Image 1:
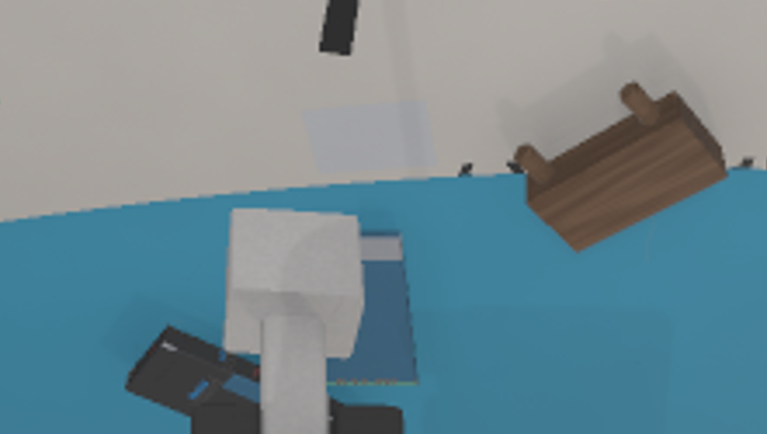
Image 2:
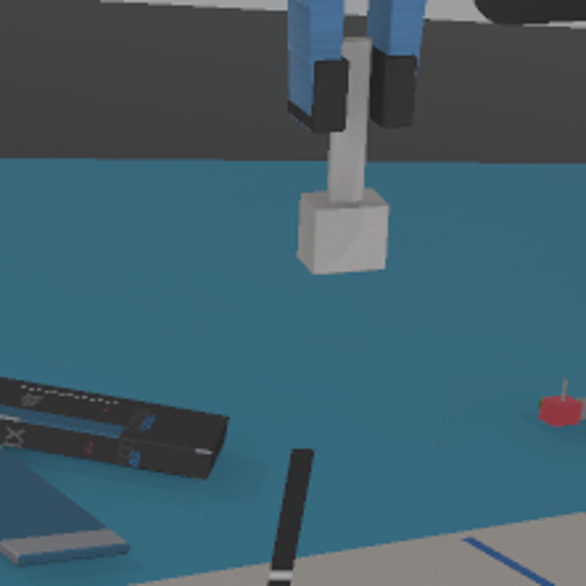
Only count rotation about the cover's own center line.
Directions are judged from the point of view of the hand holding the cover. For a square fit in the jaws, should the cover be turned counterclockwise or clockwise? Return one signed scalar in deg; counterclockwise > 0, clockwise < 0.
4

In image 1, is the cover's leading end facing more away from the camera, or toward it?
Away

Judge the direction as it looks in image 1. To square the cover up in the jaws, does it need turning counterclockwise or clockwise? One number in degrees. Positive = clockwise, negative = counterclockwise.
-4
